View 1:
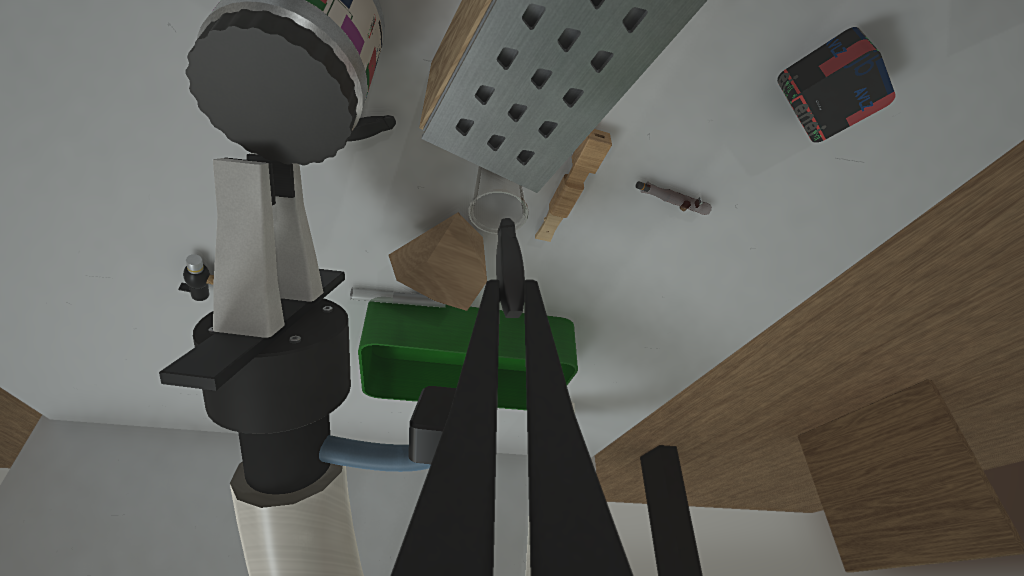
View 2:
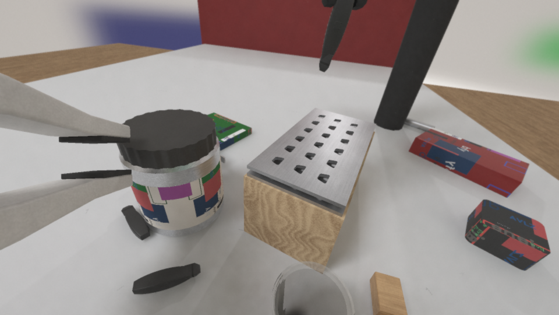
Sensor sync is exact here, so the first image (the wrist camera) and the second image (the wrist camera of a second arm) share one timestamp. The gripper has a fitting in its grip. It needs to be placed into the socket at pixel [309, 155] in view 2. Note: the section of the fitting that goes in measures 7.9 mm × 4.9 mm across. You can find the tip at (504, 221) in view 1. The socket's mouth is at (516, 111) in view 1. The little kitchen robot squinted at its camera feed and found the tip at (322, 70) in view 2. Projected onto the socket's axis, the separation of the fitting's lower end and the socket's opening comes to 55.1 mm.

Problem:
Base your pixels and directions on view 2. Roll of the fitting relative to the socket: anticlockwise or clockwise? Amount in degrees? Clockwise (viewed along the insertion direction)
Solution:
Anticlockwise, 18 degrees
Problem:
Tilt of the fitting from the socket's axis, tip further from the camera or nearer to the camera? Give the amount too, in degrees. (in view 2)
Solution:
Further, 8 degrees
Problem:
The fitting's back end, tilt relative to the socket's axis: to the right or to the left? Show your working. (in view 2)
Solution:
Tip at (322, 70)
20 mm back along its center line: (337, 24)
If it were straight, that would be at (331, 22)
The difference has a component of 6.2 px to the right
At about 2.32 px/mm, that's 6.2 / 2.32 = 2.7 mm
Its back end leans asin(2.7 / 20) = 8° that way, so its tip points to the left
Answer: Right
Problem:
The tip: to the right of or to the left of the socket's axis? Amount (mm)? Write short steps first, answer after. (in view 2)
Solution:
Tip at (322, 70), socket at (309, 155)
Gap along the axis ≈ 55.1 mm
Pushed straight in, it lands at (304, 160)
Its miss has a component of 3.9 px to the left
Scale that way ≈ 1.54 px/mm
Offset = 3.9 / 1.54 = 2.5 mm
Answer: Left, 2.5 mm
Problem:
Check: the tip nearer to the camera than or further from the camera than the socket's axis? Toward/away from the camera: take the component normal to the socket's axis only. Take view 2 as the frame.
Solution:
Nearer
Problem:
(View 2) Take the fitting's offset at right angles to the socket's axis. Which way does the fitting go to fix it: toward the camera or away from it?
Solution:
Away from the camera, 7.1 mm.
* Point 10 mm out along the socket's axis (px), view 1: (516, 126)
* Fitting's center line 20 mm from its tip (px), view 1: (509, 271)
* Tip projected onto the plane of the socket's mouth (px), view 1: (505, 124)
